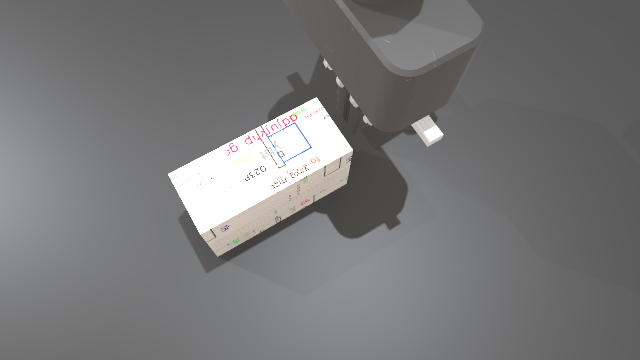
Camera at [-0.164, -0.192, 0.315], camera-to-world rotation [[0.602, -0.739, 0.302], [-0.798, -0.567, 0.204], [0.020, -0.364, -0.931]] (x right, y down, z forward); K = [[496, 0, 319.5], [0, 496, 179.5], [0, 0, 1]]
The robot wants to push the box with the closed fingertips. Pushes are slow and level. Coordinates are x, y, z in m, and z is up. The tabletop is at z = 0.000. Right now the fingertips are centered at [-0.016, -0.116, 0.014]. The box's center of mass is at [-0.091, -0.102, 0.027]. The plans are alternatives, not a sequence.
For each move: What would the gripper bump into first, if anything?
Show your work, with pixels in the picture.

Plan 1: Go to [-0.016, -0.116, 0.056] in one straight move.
Path of the gripper's tip: [351, 117] to [357, 84]
Height above the table: 0.014 m to 0.056 m
Nothing is in the way.
Answer: Nothing

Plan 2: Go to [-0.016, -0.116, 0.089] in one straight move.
Path of the gripper's tip: [351, 117] to [362, 51]
Height above the table: 0.014 m to 0.089 m
Nothing is in the way.
Answer: Nothing

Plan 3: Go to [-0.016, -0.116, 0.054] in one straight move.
Path of the gripper's tip: [351, 117] to [357, 86]
Height above the table: 0.014 m to 0.054 m
Nothing is in the way.
Answer: Nothing
